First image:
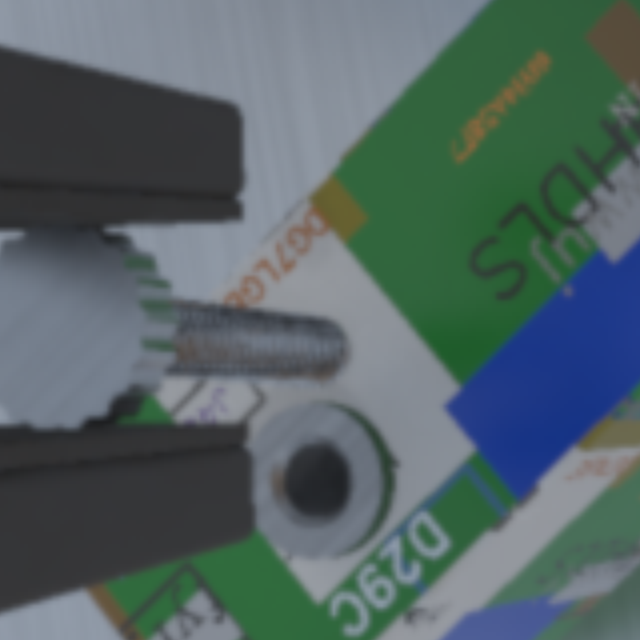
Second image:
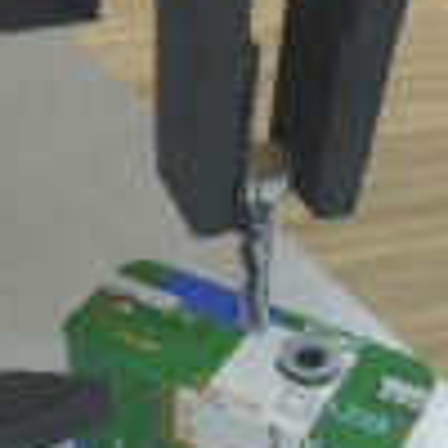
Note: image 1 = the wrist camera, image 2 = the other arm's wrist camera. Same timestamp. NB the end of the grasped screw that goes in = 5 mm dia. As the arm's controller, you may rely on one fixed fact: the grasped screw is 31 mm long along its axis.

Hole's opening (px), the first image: (311, 481)
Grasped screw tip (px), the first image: (319, 352)
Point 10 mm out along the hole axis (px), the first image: (236, 488)
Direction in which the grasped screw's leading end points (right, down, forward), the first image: [0.33, 0.04, 0.94]
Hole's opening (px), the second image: (310, 355)
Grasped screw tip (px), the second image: (253, 323)
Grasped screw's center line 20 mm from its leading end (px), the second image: (255, 222)
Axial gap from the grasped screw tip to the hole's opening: 6.0 mm
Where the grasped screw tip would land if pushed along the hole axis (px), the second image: (251, 350)
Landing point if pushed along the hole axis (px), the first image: (362, 352)
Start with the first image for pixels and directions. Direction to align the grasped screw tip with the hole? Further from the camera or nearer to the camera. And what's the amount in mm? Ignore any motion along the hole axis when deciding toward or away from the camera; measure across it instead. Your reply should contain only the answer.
4.5 mm further
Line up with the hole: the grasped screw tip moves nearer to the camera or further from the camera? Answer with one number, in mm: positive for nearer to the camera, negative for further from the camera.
-4.5
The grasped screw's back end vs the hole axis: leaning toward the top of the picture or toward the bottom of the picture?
Up
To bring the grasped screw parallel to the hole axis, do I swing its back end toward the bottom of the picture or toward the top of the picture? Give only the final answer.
Down
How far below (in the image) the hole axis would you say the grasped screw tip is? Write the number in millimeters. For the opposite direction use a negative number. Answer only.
-8.9
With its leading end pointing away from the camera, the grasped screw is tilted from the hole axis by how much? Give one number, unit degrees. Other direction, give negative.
1
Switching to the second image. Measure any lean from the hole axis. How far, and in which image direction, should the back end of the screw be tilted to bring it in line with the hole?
3° to the right
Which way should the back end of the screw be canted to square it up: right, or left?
It should be canted right.
